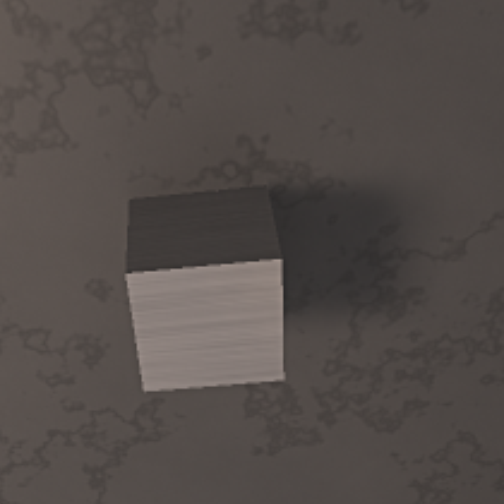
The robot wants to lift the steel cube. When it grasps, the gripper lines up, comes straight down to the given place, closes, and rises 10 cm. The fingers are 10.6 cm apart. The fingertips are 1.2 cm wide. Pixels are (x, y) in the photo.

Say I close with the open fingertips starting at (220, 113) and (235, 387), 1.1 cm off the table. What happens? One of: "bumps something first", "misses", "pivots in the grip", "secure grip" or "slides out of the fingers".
secure grip
